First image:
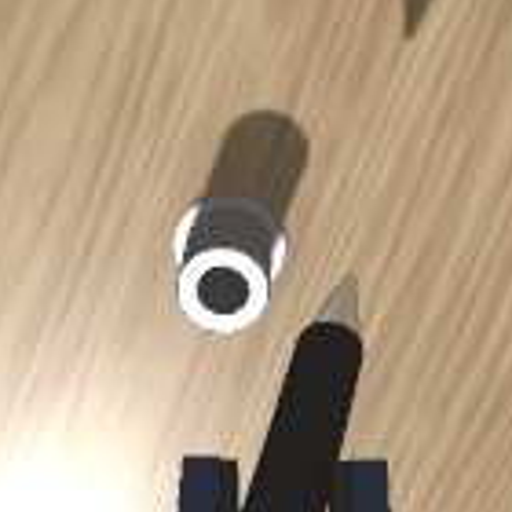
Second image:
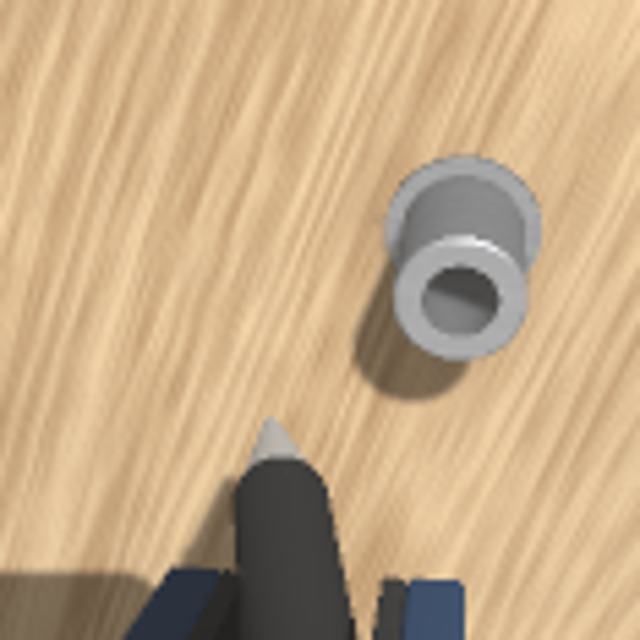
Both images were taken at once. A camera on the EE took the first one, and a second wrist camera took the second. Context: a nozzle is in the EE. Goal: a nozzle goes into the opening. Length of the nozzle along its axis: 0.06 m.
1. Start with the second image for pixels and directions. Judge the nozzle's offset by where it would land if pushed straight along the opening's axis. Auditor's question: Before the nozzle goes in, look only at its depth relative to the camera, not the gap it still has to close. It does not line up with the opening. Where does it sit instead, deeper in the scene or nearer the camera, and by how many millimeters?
Deeper in the scene, 10 mm
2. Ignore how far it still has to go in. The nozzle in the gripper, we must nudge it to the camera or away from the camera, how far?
To the camera, 10 mm.
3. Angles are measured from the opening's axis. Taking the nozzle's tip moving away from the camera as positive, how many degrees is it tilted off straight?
9°
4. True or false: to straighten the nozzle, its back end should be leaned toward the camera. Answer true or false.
false
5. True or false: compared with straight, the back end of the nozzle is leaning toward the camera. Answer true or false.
true
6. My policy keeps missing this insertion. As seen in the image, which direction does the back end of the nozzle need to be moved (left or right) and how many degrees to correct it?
Left, 9 degrees
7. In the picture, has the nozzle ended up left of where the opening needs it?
Yes
